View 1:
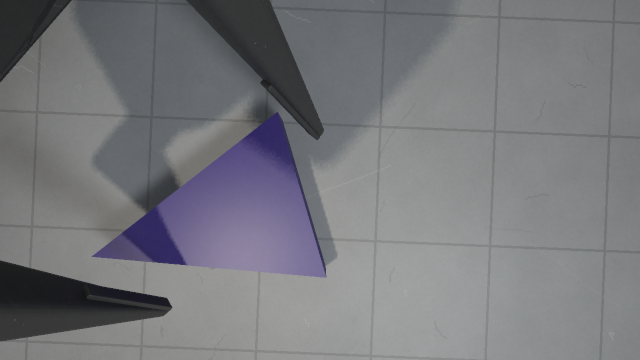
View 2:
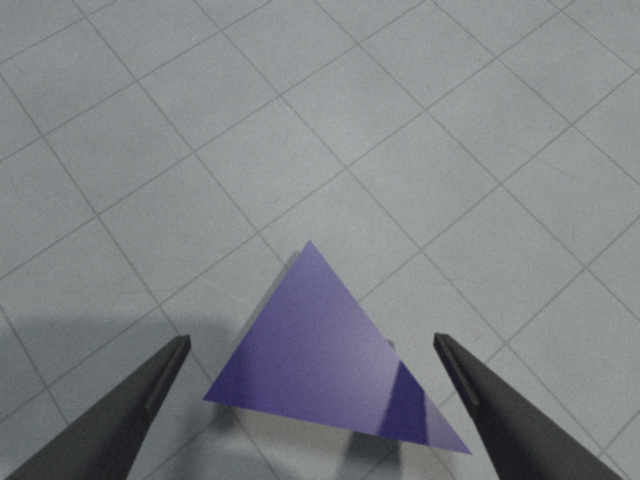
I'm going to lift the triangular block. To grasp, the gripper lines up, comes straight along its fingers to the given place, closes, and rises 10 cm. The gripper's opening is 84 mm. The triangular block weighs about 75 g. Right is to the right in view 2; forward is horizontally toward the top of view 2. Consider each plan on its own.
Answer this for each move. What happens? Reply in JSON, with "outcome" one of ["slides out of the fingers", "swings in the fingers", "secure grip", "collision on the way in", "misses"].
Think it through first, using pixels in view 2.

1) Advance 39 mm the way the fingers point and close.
Open fingertips: (217, 291) and (407, 290)
Their height above the table: 10 mm
Way in: clear.
The fingers overlap it by 18 mm from their tips.
They meet a corner or a slope.
That's too steep for friction to hold.
Answer: {"outcome": "slides out of the fingers"}

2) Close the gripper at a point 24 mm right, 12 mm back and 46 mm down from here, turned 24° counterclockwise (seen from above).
Open fingertips: (280, 412) and (447, 332)
Their height above the table: -4 mm
Way in: a finger hits the table at (283, 426).
Answer: {"outcome": "collision on the way in"}
